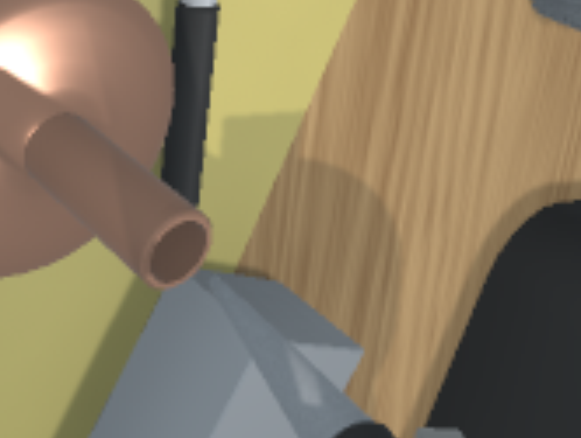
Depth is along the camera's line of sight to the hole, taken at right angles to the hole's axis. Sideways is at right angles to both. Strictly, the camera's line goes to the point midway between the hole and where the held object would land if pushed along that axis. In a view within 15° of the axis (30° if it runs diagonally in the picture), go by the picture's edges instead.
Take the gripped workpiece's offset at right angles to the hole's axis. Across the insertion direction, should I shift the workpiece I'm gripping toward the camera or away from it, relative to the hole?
I should shift it toward the camera.
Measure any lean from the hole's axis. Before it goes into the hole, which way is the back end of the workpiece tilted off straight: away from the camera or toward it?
The back end is tilted 4° toward the camera.
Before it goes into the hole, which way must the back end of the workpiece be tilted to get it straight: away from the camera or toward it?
The back end must be tilted 4° away from the camera.
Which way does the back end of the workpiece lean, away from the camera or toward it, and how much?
Toward the camera, 4 degrees.
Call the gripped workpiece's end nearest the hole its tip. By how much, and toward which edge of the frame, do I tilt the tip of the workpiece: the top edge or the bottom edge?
8° toward the bottom edge
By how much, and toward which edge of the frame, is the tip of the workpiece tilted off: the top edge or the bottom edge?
8° toward the top edge
